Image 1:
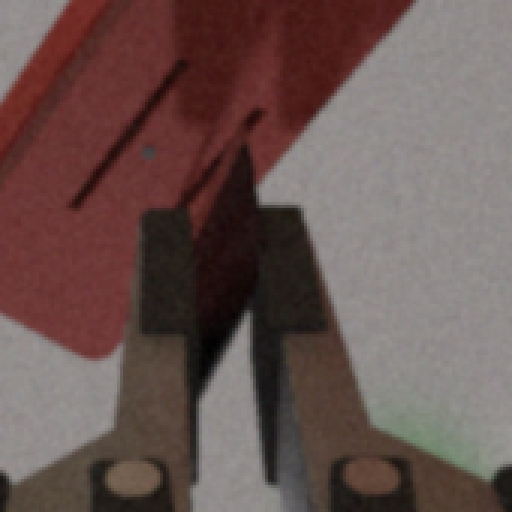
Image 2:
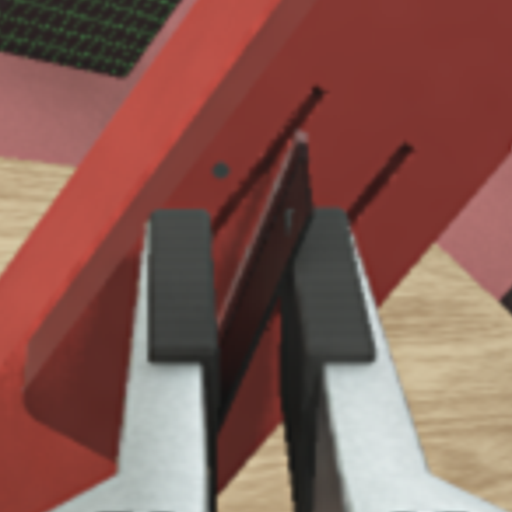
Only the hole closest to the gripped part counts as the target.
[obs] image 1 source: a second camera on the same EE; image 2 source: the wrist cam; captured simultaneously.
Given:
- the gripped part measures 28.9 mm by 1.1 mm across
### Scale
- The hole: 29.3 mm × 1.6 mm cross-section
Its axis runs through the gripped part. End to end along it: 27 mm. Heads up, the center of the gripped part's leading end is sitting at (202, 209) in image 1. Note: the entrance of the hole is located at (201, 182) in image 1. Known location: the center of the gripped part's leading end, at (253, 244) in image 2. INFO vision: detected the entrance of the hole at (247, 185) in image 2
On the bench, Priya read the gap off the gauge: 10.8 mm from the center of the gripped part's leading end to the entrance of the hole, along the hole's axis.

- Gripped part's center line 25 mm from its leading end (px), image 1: (221, 338)
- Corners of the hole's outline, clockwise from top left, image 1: (256, 106), (266, 112), (150, 252), (141, 247)
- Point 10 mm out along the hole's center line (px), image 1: (200, 220)
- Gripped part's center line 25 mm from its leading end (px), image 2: (254, 335)
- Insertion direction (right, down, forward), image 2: [0.00, -0.43, 0.90]
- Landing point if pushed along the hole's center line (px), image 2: (244, 204)
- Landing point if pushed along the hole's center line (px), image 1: (202, 168)

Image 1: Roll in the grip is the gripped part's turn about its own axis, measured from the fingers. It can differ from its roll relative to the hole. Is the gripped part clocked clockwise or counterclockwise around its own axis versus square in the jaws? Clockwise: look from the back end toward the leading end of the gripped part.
Clockwise

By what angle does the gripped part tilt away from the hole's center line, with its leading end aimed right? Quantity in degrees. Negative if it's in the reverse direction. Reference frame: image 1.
-6

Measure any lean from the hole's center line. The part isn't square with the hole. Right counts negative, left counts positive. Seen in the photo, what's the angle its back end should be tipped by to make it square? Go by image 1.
6°

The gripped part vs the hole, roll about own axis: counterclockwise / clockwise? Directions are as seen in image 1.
Counterclockwise

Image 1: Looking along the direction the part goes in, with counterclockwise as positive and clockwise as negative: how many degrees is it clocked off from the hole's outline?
14°

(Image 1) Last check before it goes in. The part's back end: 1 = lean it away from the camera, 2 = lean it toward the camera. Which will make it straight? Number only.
2

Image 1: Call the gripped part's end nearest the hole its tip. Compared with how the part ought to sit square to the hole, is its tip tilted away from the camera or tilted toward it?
Toward it

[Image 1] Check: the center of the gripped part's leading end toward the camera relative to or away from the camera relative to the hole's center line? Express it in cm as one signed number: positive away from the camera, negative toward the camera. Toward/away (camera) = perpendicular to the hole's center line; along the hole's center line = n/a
-0.24

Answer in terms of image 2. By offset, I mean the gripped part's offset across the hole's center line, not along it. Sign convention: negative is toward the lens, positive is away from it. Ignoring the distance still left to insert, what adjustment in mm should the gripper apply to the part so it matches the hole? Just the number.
-2.3

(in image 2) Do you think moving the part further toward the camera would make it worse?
No
